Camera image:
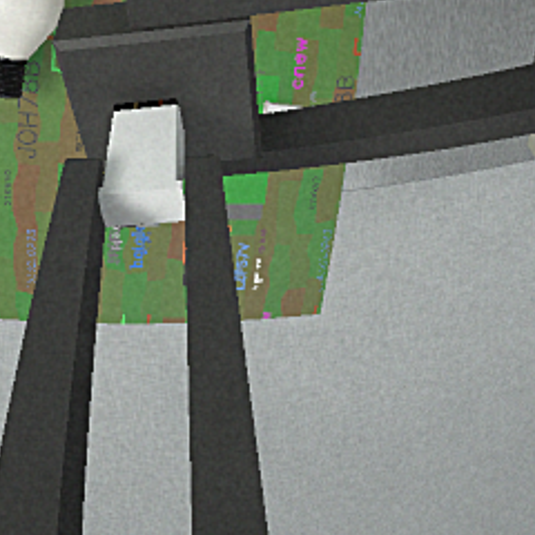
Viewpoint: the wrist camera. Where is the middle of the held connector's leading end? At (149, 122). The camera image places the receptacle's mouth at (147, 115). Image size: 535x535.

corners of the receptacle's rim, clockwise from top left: (112, 104), (177, 97), (182, 125), (119, 131)
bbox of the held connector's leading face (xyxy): [113, 103, 184, 140]
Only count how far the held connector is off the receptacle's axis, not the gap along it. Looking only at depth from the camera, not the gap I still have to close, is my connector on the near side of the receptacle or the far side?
It's on the near side.
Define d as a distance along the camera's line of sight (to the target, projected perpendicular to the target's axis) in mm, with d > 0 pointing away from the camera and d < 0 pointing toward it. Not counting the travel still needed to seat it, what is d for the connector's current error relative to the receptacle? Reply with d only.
-2
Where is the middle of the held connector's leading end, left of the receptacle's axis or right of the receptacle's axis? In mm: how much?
0 mm
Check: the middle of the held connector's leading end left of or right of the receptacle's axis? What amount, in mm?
0 mm
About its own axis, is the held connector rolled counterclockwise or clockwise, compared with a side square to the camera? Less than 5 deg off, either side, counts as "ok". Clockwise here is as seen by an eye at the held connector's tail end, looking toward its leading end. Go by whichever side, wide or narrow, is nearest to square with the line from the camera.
counterclockwise
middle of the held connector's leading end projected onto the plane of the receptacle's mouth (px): (149, 109)
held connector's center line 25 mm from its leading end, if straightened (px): (144, 204)
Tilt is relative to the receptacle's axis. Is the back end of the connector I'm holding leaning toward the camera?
Yes.
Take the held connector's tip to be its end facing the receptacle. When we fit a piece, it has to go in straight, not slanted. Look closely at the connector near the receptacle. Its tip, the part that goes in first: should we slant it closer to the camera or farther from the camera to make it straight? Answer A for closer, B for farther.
A
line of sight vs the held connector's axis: 37 deg
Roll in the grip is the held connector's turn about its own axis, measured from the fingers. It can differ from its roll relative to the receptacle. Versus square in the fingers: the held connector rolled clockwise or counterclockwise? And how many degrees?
counterclockwise, 6 deg
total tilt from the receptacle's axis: 5 deg
